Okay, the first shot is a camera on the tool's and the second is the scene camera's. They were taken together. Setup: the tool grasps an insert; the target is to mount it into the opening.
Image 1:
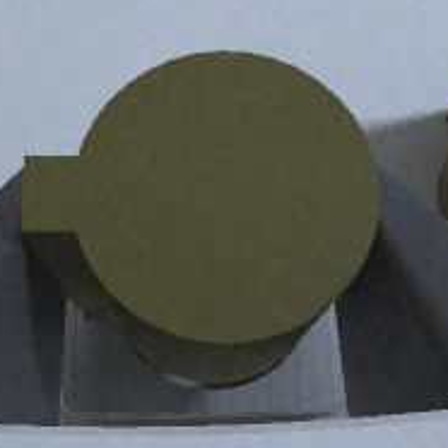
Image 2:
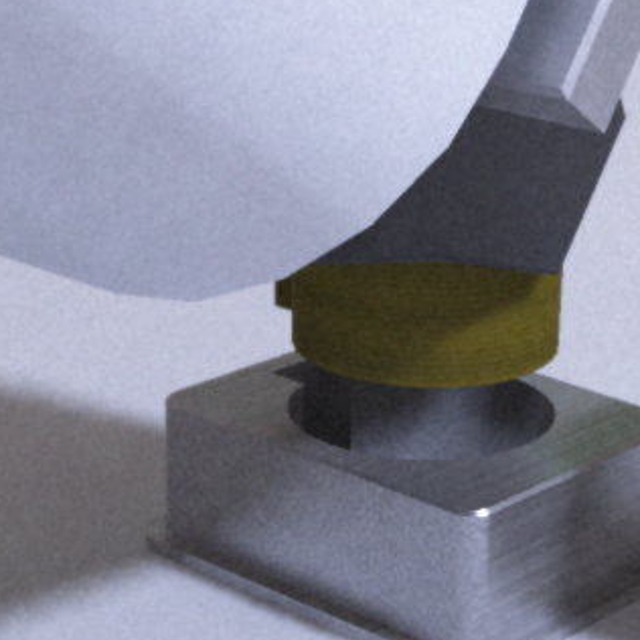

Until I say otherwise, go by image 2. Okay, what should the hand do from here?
It's lined up and straight, so guide it straight in.
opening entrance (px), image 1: (213, 293)
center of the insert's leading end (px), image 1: (214, 282)
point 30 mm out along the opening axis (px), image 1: (219, 242)
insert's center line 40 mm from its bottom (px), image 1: (226, 194)
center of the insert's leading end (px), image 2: (425, 339)
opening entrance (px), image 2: (421, 408)
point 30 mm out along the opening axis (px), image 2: (431, 100)
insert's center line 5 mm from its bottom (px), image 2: (427, 289)
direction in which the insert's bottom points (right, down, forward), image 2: [-0.05, 0.93, 0.36]
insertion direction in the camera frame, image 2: [-0.05, 0.93, 0.36]
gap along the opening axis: 7 mm
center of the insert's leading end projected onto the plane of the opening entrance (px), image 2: (423, 407)
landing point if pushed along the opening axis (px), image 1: (213, 292)
